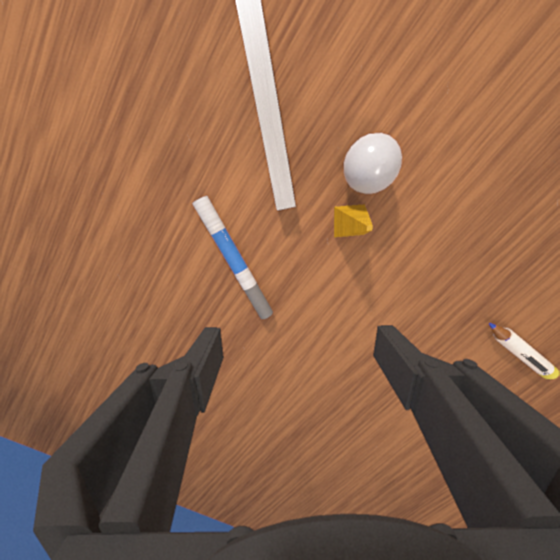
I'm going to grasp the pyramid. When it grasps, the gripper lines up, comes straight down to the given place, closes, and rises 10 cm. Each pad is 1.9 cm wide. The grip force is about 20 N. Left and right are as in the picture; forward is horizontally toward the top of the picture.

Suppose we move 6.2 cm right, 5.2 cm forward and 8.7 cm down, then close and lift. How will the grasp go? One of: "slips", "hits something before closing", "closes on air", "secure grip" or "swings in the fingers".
secure grip
